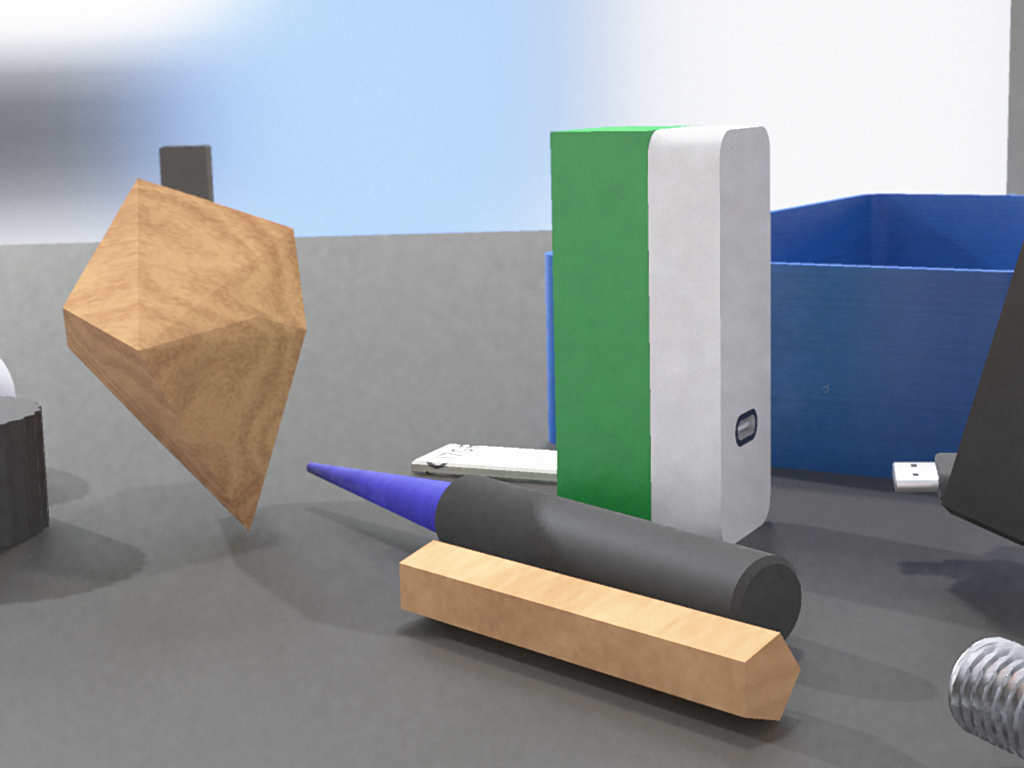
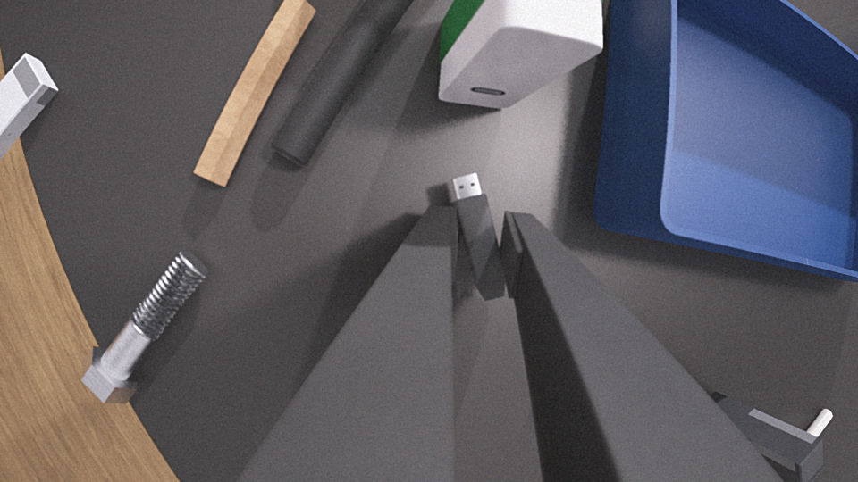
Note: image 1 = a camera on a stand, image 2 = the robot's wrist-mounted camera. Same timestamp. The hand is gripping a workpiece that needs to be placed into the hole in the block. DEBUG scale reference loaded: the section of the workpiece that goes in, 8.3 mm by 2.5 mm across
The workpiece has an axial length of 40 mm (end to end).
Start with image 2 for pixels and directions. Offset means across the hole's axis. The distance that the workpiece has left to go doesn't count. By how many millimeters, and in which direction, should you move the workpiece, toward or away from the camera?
4.3 mm toward the camera

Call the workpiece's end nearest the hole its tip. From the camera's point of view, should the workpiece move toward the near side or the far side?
Toward the near side.

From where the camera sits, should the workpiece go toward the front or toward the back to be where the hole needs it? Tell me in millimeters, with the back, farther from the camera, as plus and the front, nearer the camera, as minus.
-4.3 mm

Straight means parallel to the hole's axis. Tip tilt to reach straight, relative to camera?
4° away from the camera.

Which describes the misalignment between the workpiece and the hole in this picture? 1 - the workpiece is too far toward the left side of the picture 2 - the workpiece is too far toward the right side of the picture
1

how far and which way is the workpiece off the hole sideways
5.8 mm left

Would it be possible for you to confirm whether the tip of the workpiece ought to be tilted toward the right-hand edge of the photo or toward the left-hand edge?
It ought to be tilted toward the right-hand edge.

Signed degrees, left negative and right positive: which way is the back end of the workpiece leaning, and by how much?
+18°
